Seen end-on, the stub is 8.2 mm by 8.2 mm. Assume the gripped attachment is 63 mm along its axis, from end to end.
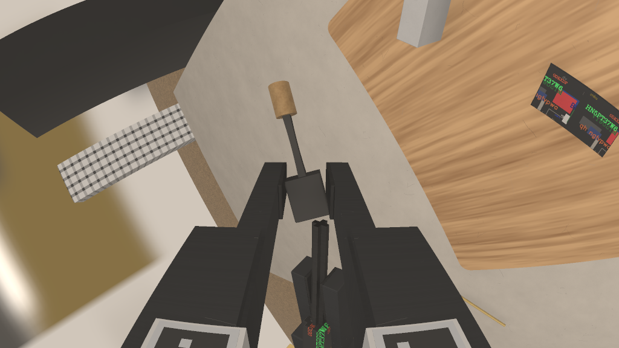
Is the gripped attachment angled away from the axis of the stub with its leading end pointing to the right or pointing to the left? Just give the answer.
Right
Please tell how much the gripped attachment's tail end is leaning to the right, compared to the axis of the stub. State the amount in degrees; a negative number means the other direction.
-15
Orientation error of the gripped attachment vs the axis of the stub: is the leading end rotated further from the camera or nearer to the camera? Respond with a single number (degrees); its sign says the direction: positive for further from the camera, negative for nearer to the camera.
-12
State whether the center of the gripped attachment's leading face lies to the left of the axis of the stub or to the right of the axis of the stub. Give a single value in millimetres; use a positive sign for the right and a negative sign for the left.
-3.6
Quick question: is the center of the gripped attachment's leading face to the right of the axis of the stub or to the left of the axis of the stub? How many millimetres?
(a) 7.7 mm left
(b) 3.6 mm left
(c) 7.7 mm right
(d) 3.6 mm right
b
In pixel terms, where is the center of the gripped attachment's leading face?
[313, 214]
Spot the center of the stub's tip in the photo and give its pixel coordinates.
[320, 223]
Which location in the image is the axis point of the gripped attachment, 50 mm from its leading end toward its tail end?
[285, 112]
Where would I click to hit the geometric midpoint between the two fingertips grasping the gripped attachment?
[306, 176]
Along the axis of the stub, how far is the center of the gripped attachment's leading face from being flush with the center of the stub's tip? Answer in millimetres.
4.3 mm
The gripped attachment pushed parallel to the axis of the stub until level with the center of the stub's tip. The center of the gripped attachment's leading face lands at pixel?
[313, 222]
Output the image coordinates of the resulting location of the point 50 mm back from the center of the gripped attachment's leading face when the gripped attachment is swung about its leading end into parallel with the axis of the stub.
[314, 108]
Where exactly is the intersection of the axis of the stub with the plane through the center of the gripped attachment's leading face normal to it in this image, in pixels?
[320, 215]
